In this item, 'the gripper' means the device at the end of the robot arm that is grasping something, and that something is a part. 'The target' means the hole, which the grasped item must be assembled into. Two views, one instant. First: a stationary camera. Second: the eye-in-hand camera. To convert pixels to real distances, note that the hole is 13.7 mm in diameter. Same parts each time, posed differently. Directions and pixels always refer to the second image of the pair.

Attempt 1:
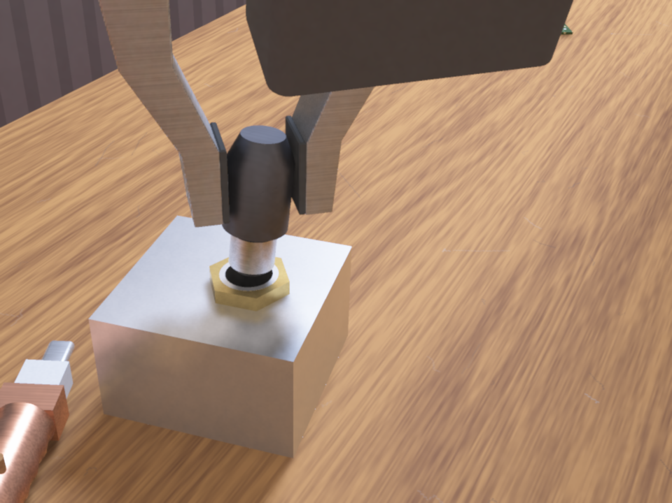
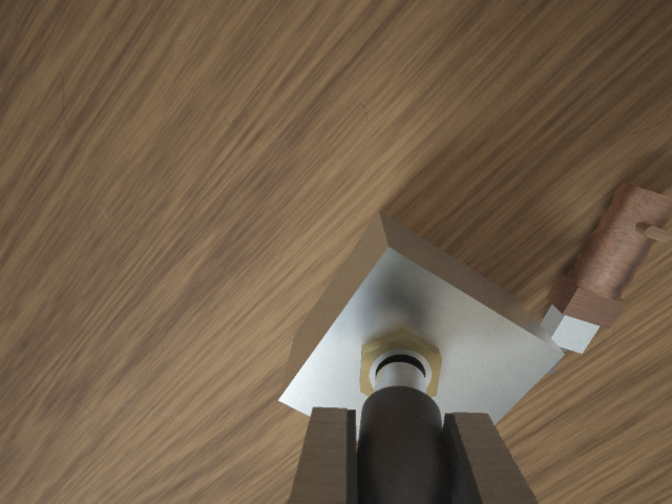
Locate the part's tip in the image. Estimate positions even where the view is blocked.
(400, 377)
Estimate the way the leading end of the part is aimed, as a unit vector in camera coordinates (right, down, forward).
[0.14, -0.37, 0.92]

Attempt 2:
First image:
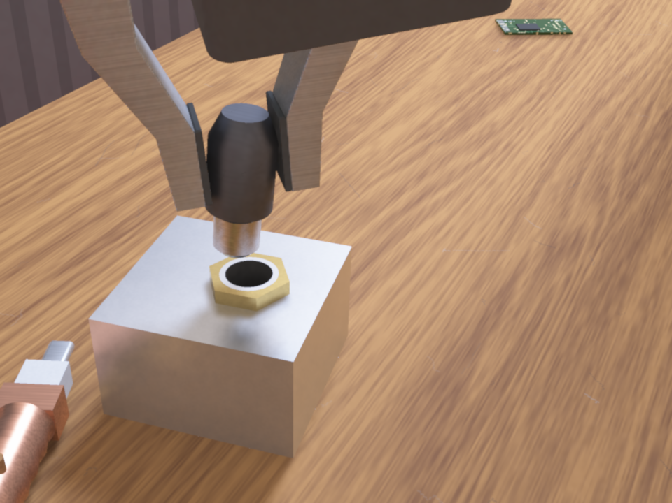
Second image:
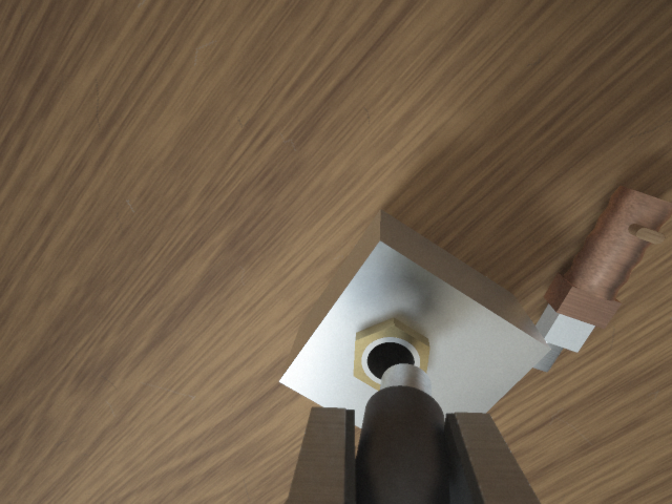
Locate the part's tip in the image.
(406, 380)
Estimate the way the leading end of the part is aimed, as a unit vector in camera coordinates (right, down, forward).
[0.20, -0.34, 0.92]

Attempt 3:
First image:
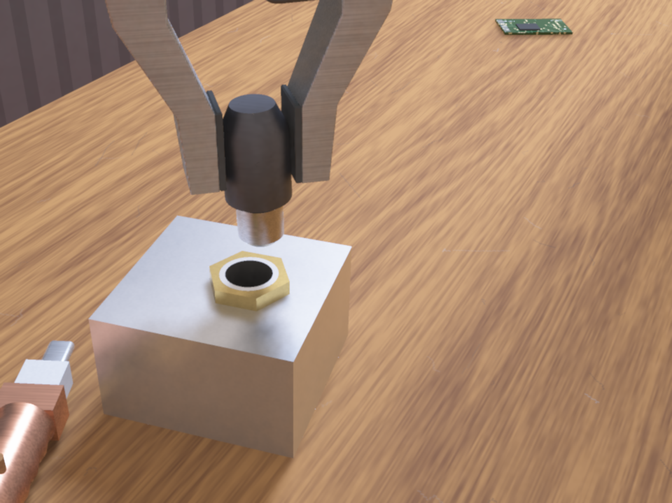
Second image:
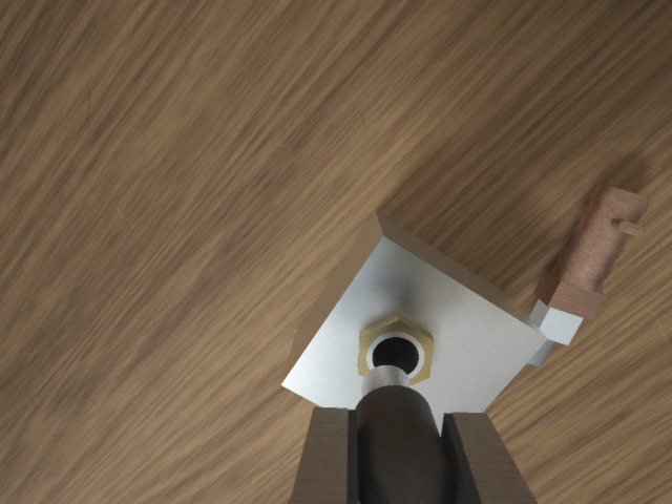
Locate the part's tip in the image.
(384, 382)
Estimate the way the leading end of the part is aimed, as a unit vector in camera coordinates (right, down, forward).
[-0.01, -0.30, 0.96]

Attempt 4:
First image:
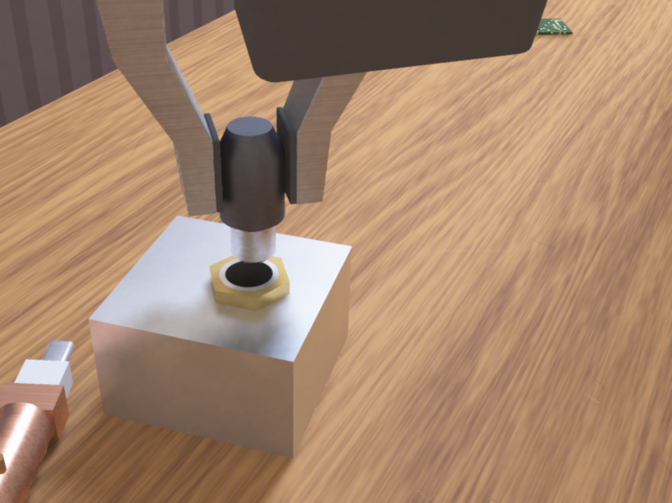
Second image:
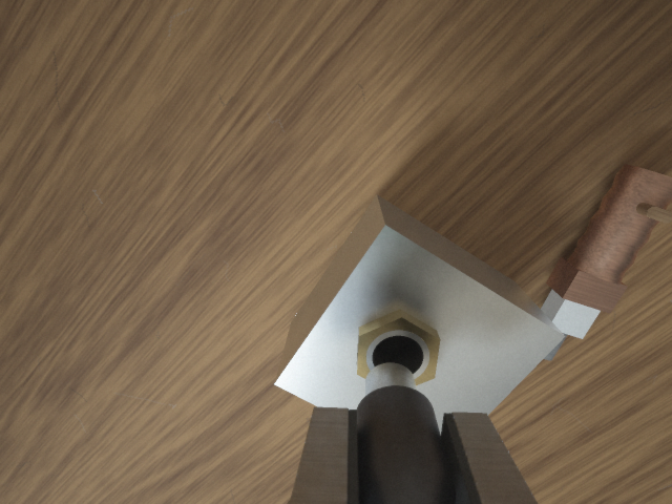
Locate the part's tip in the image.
(389, 378)
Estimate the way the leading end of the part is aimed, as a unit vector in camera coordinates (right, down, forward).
[0.03, -0.35, 0.94]

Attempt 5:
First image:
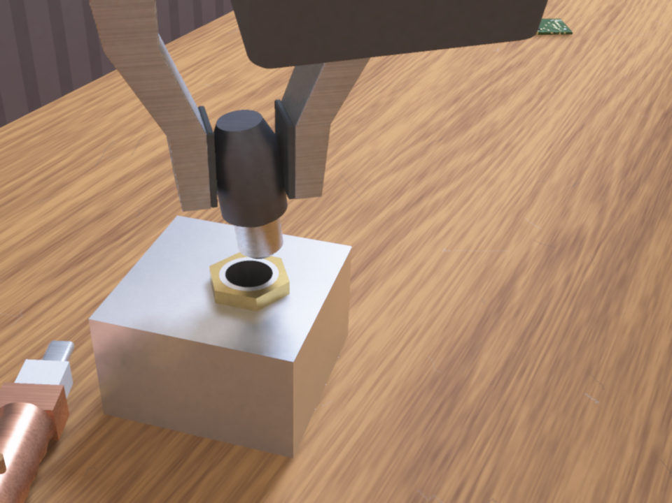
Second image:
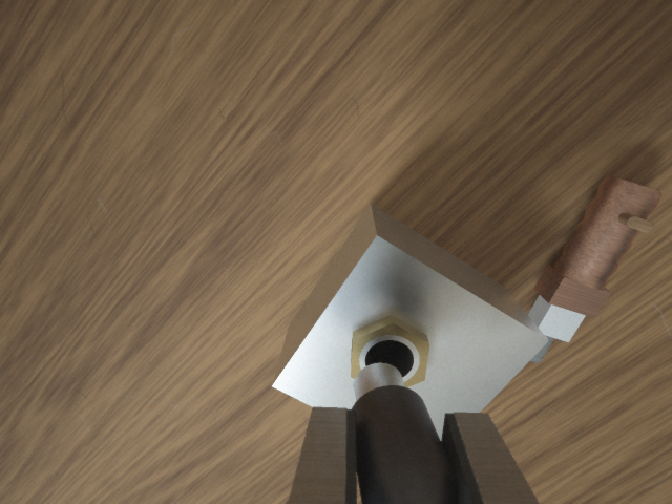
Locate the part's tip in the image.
(376, 379)
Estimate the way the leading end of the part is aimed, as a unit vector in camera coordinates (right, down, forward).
[-0.09, -0.34, 0.93]

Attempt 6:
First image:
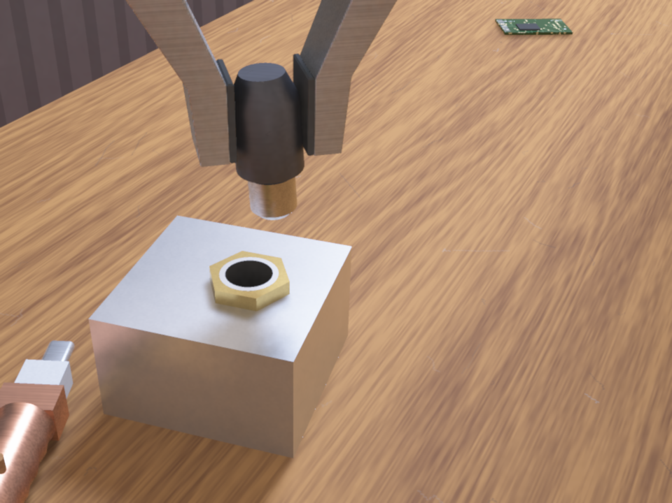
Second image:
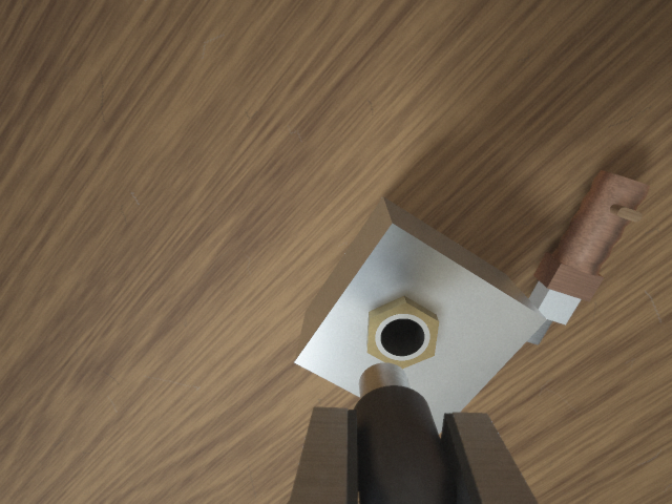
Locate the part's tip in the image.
(382, 378)
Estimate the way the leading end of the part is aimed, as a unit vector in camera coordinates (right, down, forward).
[-0.03, -0.35, 0.94]
